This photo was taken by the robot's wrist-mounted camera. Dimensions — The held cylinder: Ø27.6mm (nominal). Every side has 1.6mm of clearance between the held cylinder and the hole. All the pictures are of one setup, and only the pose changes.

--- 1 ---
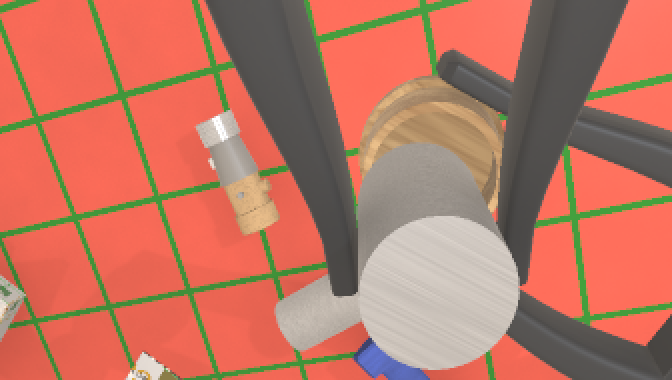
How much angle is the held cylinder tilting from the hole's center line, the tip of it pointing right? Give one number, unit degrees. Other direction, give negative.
-3.4
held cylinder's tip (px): [417, 205]

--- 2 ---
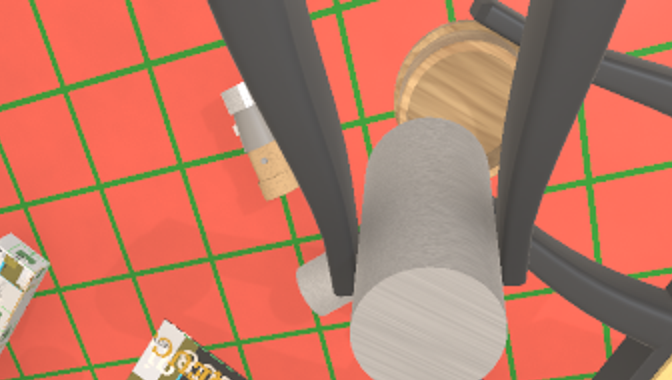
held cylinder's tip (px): [426, 178]

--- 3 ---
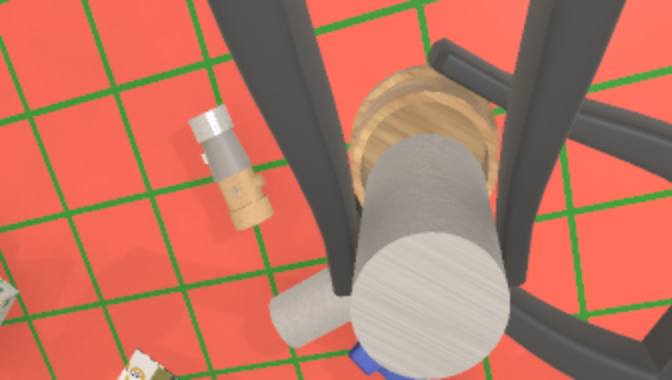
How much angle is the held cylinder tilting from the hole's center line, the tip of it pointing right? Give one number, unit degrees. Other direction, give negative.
0.0
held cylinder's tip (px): [425, 196]

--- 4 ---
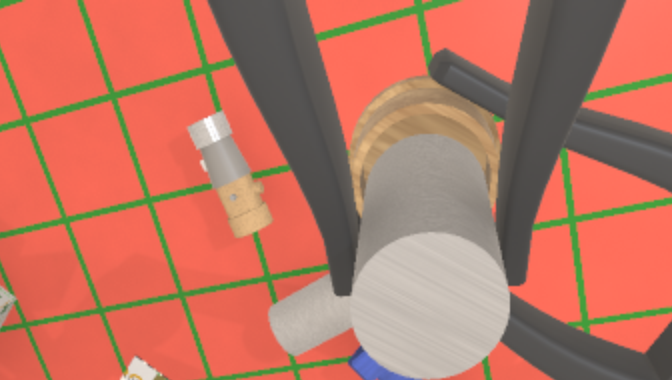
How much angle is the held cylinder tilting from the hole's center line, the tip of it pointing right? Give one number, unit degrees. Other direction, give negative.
0.0
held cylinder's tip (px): [425, 196]

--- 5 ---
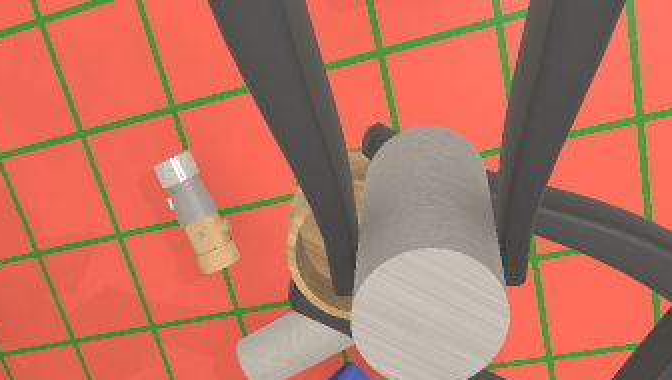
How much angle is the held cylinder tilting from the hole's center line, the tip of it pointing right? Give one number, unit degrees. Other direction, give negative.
-0.3
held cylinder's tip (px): [425, 188]

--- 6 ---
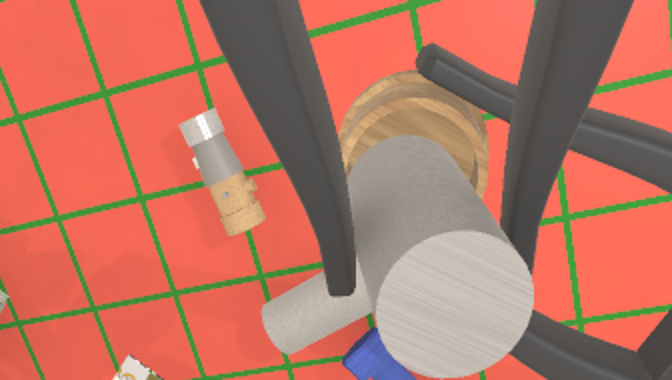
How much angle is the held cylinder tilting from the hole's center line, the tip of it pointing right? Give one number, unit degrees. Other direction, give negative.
-9.0
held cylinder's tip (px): [403, 197]

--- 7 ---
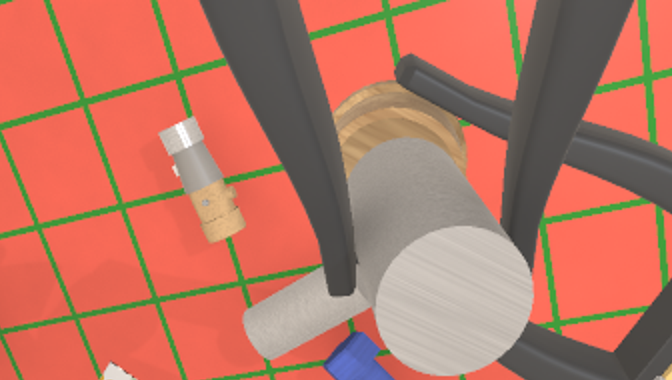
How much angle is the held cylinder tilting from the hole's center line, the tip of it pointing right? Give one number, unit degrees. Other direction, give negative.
-7.4
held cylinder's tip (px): [403, 200]

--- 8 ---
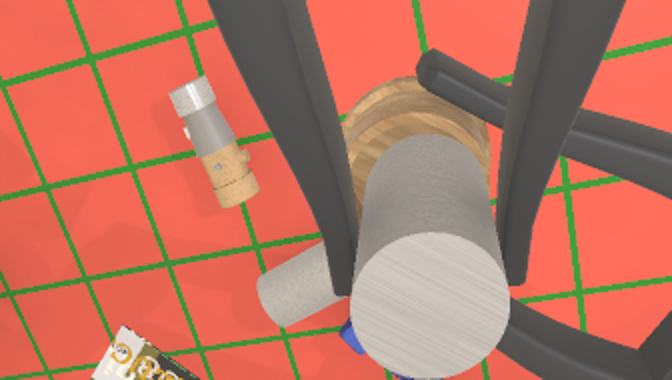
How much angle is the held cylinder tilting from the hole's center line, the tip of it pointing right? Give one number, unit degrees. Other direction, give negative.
+0.2
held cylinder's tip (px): [425, 196]
